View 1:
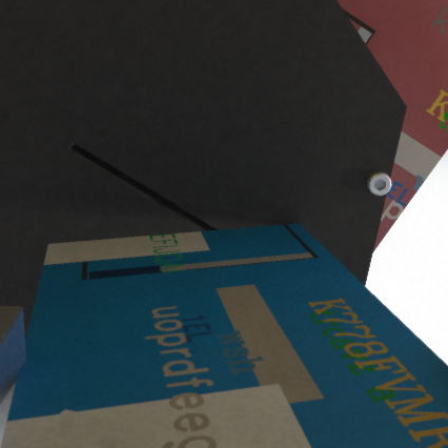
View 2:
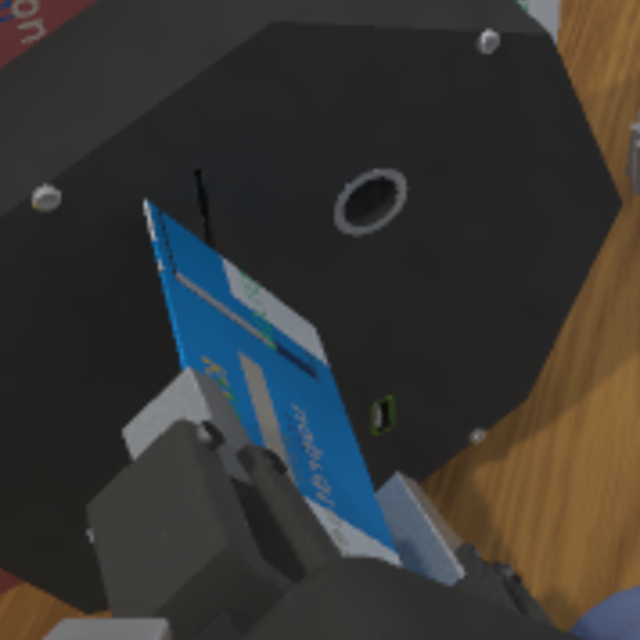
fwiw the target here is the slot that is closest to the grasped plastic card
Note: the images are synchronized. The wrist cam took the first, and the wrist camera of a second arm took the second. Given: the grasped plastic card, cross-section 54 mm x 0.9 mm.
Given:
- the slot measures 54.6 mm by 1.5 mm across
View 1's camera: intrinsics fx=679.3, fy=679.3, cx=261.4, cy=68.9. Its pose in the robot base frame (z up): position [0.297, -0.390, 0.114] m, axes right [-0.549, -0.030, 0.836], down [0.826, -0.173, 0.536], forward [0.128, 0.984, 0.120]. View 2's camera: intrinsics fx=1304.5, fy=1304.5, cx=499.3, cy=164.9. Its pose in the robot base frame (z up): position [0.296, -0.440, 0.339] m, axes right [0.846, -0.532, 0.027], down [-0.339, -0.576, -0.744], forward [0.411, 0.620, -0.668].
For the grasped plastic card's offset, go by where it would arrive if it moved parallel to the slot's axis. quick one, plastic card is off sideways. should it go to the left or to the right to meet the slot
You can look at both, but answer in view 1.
to the left
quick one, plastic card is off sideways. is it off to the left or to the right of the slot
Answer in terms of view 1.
to the right
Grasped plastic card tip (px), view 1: [179, 234]
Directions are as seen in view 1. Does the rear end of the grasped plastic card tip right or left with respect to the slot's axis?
Right
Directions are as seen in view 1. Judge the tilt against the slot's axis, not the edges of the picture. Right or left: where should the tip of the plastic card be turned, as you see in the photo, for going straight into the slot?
right
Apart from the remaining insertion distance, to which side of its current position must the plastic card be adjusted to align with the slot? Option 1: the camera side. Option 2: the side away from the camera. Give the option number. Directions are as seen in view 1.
1
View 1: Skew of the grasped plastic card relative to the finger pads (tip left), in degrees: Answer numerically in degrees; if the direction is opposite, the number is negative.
12
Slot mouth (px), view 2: [214, 264]
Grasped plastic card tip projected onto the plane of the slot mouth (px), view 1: [181, 224]
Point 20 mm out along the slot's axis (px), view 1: [168, 249]
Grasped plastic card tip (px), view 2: [234, 268]
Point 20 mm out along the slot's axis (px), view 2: [252, 324]
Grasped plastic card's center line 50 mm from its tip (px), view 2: [285, 434]
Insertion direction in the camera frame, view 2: [-0.53, -0.58, 0.62]
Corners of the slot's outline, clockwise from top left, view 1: [76, 145], [277, 266], [274, 272], [73, 151]
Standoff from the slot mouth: 5.7 mm
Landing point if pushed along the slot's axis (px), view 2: [223, 251]
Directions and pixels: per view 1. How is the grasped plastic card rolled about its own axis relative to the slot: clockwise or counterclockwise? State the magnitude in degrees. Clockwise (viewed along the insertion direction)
Counterclockwise, 33°
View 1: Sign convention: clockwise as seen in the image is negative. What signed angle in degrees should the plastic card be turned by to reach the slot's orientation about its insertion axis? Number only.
-33
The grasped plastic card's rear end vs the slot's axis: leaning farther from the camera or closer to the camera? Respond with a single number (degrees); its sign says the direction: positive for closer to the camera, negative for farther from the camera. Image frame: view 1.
9
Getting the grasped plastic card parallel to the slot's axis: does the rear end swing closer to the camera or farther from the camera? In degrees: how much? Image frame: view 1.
Farther, 9°
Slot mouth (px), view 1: [177, 210]
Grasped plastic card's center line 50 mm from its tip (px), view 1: [218, 335]
